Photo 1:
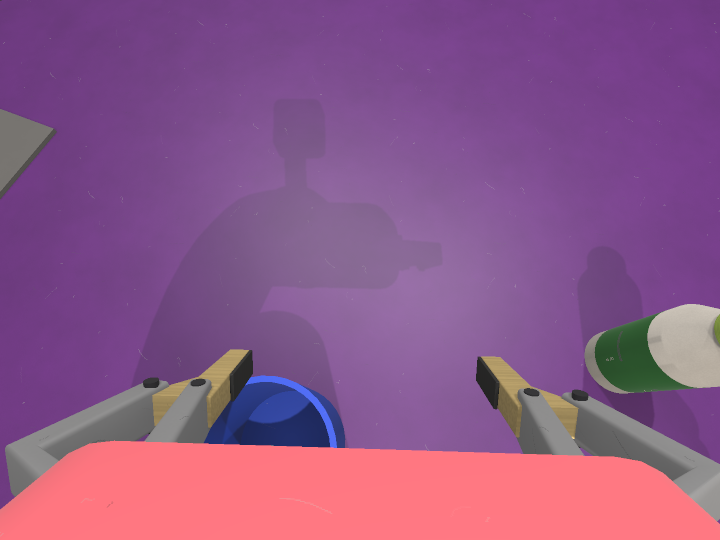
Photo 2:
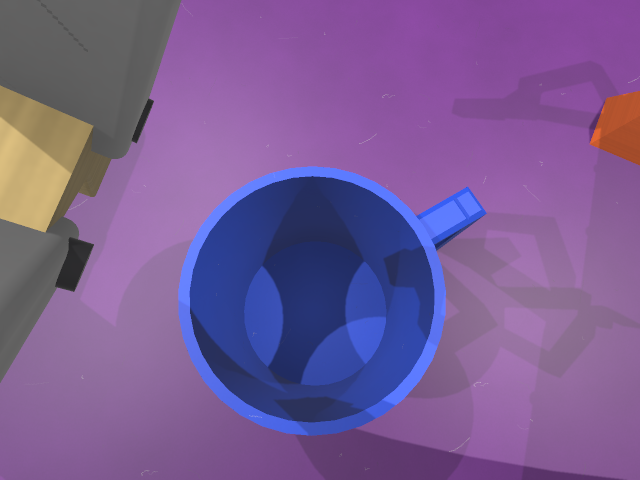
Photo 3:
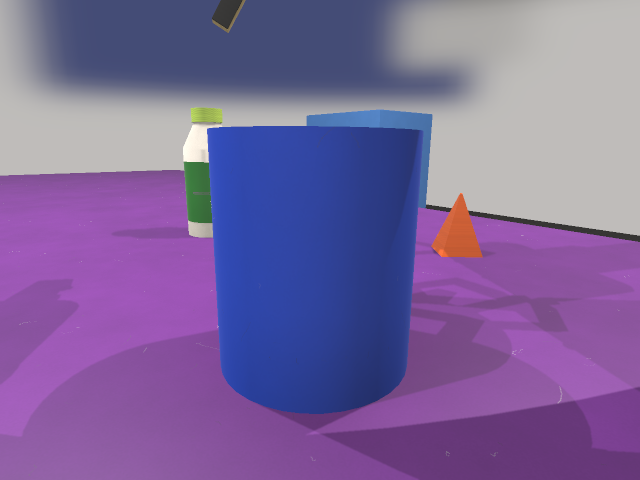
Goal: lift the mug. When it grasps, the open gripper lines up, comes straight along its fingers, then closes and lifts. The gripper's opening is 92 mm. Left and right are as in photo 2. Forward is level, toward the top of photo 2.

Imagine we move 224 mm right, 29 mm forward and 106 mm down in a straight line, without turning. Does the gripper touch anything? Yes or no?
No
